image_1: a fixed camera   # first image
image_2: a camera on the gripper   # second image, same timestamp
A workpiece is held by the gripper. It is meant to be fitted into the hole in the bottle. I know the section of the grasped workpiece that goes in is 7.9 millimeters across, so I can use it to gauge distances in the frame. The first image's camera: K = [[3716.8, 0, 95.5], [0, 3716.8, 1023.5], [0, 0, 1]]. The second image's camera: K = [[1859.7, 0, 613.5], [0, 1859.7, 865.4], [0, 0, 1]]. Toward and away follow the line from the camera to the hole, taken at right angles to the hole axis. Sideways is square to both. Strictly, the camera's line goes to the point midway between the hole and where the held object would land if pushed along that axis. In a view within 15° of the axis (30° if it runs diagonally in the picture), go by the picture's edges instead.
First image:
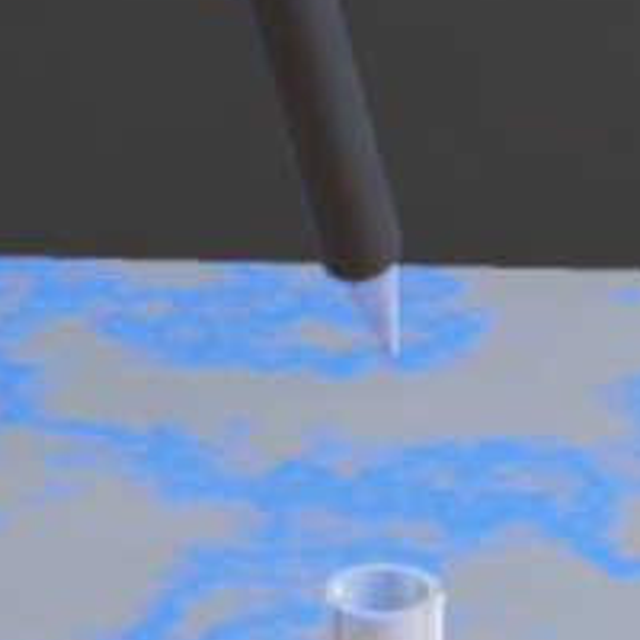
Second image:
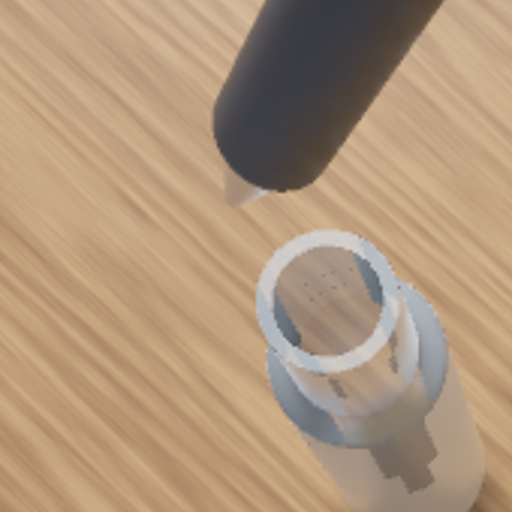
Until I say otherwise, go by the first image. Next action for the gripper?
Swing the workpiece's top 12 deg right and 20 deg away from the camera, pivoting on its tip. Move the workpiece 3.3 mm towards the camera. Then push it straight in.
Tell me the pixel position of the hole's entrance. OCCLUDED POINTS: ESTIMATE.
(382, 590)
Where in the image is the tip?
(389, 354)
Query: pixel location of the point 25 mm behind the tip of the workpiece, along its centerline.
(348, 203)
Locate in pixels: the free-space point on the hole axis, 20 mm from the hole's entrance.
(384, 447)
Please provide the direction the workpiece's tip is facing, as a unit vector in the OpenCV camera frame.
[0.26, 0.57, 0.78]
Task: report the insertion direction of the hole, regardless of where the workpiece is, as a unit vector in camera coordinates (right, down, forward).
[0.03, 0.83, 0.56]
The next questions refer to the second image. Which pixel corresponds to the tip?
(233, 198)
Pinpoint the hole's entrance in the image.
(327, 301)
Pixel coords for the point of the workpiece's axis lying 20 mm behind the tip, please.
(281, 116)
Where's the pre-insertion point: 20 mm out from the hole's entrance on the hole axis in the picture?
(292, 231)
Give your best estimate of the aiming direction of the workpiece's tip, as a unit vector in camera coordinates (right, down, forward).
[-0.38, -0.01, 0.92]
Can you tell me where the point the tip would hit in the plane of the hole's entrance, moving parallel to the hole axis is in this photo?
(297, 311)
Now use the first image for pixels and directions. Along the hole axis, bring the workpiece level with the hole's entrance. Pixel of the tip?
(386, 578)
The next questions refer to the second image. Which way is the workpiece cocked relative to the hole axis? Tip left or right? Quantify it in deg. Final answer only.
19 deg left
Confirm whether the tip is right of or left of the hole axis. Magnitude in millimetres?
3.3 mm left
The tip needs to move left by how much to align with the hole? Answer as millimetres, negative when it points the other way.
-3.3
